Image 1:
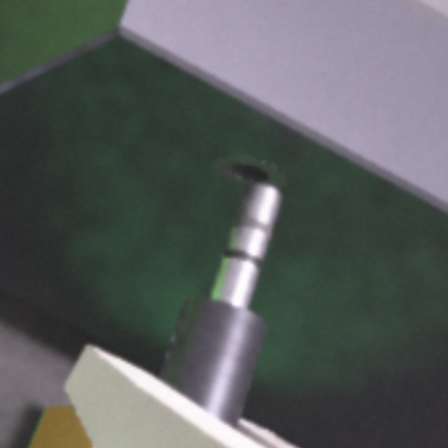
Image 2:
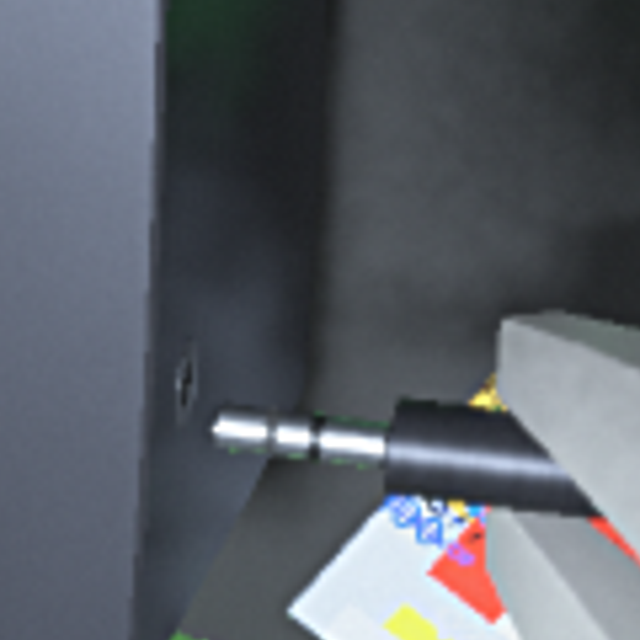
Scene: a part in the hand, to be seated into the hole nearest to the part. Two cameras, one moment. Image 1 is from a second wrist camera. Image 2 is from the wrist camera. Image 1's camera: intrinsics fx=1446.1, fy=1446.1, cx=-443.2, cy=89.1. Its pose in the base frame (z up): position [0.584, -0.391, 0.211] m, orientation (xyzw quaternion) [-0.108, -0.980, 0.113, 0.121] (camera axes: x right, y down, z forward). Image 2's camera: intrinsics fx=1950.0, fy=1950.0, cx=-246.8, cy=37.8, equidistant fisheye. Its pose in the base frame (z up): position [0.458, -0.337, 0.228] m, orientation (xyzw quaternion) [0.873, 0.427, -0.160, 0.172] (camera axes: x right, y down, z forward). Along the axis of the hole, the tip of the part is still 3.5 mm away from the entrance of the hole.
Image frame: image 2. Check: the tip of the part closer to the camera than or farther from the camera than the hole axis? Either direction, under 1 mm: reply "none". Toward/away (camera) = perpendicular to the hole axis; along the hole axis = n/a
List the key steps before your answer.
Image 2: leading end at (214, 424), hole at (186, 384)
Image 1: leading end at (264, 188), hole at (249, 172)
Let g be the gap along the axis, d the offset away from image 2's camera, and s the offset downward in image 2
s ≈ 2.9 mm
In image 2 it looks 2.6 mm out along the axis: 0.98 g + 0.2 d = 2.6
In image 1 it looks 1.7 mm across the axis (right is positive): -0.79 d - 0.61 s = 1.7
Solving: g = 3.5 mm, d = -4.4 mm
=> closer
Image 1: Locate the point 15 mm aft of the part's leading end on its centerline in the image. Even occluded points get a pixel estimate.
(221, 325)
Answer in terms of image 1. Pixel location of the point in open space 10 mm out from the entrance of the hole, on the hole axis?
(222, 259)
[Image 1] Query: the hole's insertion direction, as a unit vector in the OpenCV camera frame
[0.42, -0.85, 0.32]
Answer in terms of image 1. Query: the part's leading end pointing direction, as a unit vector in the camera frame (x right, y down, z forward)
[0.43, -0.85, 0.32]
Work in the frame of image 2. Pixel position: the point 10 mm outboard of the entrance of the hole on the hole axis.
(308, 397)
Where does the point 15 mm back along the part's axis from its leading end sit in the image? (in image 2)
(405, 447)
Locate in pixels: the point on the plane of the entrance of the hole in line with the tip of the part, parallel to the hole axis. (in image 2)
(170, 419)
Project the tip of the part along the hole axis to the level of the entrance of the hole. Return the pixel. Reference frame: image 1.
(273, 157)
